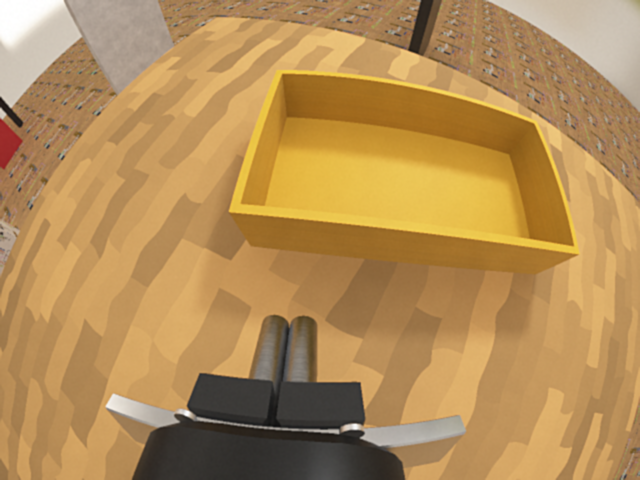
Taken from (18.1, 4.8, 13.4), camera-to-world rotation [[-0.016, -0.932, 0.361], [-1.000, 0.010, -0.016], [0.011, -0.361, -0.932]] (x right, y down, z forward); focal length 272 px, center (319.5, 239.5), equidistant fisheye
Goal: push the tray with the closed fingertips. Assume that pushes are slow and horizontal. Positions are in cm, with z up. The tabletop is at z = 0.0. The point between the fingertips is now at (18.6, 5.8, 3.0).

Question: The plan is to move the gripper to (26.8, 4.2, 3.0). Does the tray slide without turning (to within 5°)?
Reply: No.
